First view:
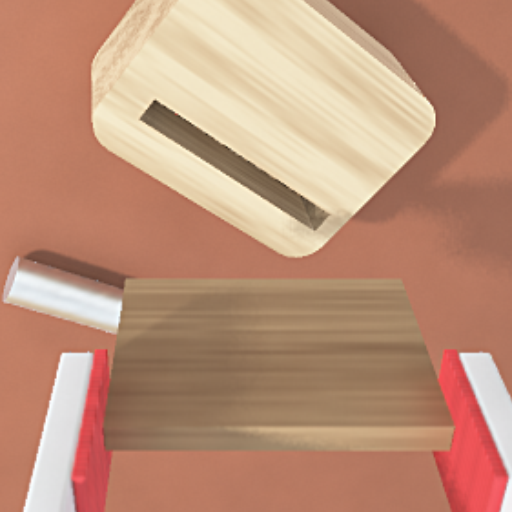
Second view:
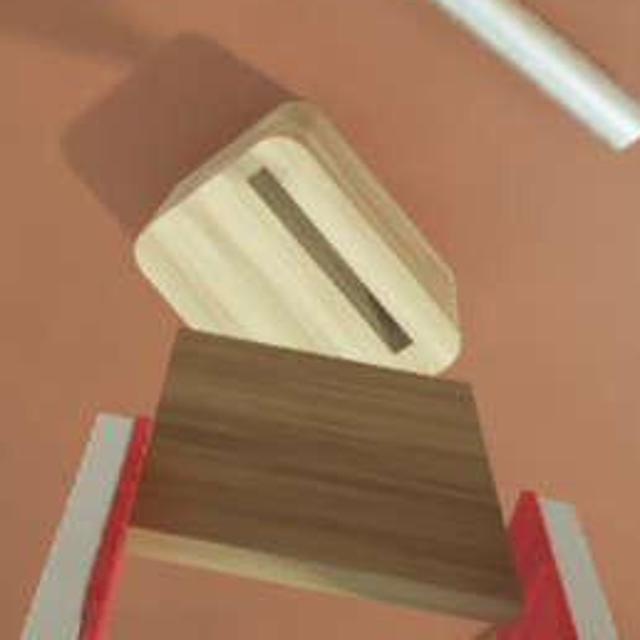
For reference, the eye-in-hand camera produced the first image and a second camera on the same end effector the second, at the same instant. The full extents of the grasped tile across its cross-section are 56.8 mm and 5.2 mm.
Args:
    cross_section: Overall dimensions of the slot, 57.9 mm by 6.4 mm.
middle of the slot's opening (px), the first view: (240, 169)
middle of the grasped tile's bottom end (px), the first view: (262, 288)
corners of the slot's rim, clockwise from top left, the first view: (154, 98), (330, 214), (314, 231), (138, 119)
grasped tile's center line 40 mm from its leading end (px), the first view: (276, 425)
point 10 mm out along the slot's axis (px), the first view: (246, 190)
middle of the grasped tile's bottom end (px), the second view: (321, 364)
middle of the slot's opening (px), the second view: (330, 262)
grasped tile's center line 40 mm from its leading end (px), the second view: (321, 556)
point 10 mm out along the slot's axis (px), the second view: (326, 282)
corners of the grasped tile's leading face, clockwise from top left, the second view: (178, 325), (470, 382), (463, 403), (174, 347)
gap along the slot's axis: 44.4 mm
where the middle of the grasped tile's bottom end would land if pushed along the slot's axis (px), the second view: (340, 256)
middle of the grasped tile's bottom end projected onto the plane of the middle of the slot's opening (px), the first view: (231, 177)
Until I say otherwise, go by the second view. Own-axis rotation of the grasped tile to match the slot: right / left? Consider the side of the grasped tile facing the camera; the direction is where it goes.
right
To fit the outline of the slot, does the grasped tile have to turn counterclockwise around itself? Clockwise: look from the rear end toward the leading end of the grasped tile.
no
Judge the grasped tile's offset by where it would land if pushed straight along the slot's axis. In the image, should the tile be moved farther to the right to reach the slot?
No
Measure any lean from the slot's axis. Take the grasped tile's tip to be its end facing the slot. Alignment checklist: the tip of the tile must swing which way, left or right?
right
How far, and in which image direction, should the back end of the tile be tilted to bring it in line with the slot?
7° to the left
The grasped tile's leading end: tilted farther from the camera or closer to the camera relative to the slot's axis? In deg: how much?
closer, 5 degrees
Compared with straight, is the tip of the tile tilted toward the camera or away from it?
The tip is tilted 5° toward the camera.
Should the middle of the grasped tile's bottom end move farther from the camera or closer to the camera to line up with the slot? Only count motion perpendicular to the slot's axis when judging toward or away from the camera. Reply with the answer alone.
farther
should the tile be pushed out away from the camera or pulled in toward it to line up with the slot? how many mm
pushed out away from the camera, 2.0 mm
